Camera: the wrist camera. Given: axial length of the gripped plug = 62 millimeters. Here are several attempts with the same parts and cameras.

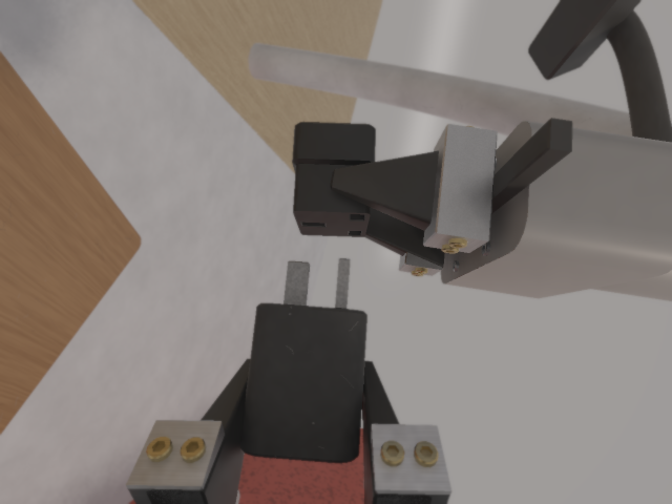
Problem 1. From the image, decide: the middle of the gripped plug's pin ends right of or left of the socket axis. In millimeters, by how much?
left, 4.4 mm
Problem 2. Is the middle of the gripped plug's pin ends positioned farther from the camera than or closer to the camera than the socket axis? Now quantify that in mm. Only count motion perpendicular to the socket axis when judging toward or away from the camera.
closer, 5.8 mm
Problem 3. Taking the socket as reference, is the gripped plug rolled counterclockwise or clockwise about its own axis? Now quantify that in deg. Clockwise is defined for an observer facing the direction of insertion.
0°
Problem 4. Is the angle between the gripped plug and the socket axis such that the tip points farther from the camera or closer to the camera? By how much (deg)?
closer, 1°
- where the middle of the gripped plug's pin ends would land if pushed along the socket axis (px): [321, 220]

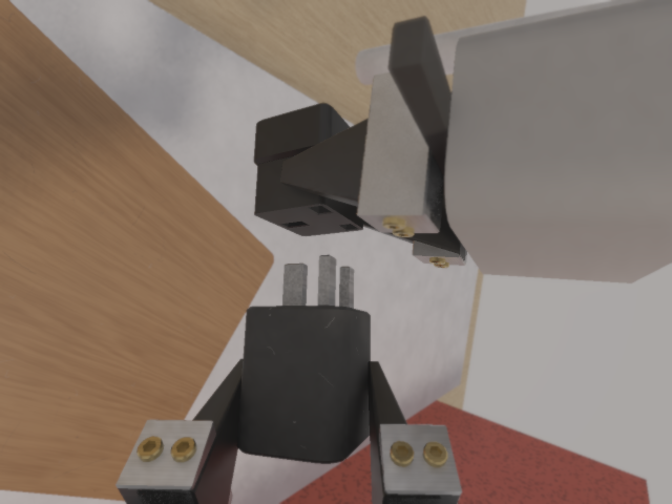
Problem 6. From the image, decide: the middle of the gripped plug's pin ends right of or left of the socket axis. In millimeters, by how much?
right, 1.4 mm
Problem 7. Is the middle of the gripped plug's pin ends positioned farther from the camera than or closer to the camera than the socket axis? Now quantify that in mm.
farther, 6.7 mm
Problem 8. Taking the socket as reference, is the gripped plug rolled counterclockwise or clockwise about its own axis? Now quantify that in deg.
clockwise, 8°
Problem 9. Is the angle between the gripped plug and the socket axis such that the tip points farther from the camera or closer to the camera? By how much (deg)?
0°
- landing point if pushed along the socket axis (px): [315, 227]

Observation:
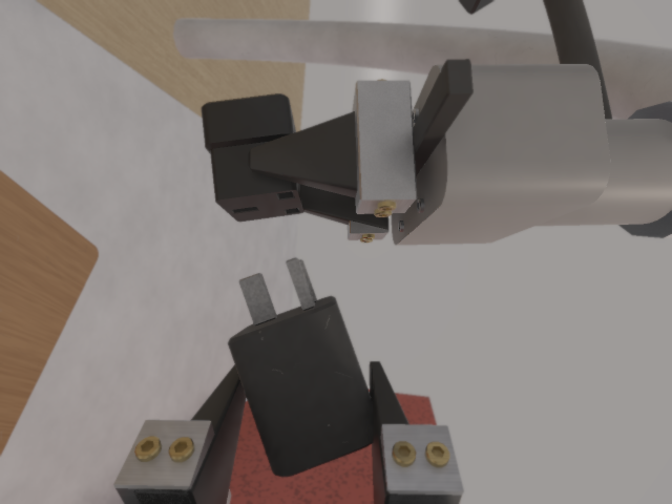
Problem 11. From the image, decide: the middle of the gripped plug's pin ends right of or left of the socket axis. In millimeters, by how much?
left, 0.7 mm
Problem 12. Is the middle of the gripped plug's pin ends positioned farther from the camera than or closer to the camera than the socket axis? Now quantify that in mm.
closer, 5.3 mm
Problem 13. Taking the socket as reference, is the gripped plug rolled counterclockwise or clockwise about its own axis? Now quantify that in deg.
counterclockwise, 1°
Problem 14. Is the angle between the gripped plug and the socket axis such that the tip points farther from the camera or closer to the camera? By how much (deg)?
closer, 3°
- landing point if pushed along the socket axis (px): [261, 203]

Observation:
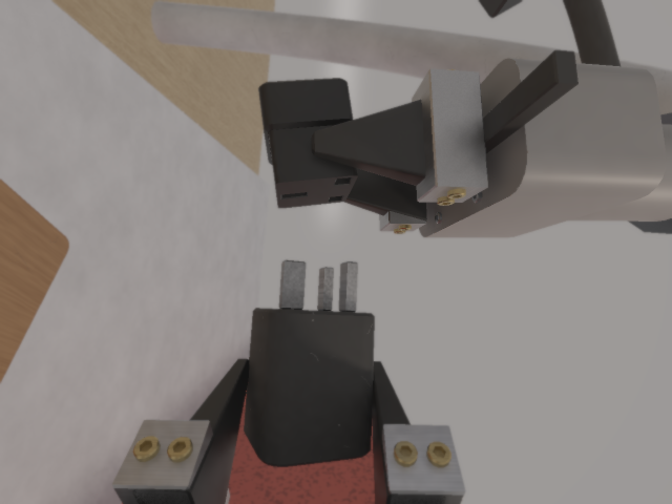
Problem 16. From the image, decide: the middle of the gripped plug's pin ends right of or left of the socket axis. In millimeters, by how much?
left, 3.8 mm
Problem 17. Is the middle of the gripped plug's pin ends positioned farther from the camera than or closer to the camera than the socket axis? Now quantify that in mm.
farther, 1.5 mm
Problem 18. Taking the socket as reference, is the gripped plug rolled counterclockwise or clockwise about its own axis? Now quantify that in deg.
clockwise, 16°
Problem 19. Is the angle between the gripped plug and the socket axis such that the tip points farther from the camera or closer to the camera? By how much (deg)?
farther, 1°
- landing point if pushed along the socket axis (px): [304, 196]
